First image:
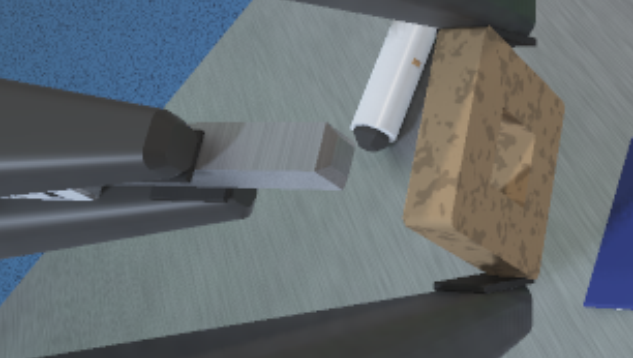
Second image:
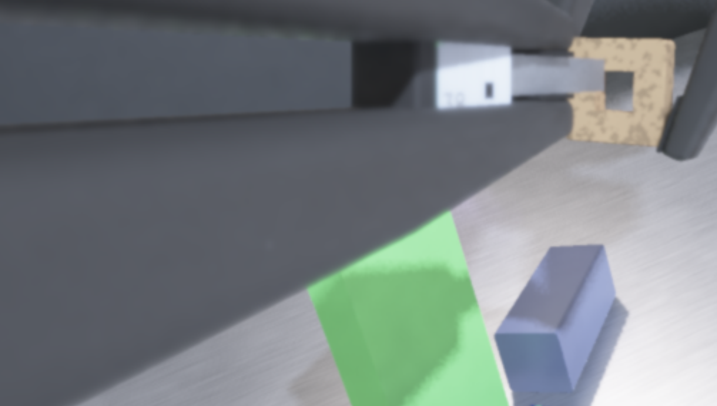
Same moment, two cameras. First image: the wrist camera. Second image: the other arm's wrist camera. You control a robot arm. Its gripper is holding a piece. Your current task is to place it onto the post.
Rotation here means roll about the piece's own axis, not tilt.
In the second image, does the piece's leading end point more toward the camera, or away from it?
toward

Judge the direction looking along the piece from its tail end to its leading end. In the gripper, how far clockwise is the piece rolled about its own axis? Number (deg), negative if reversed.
+20
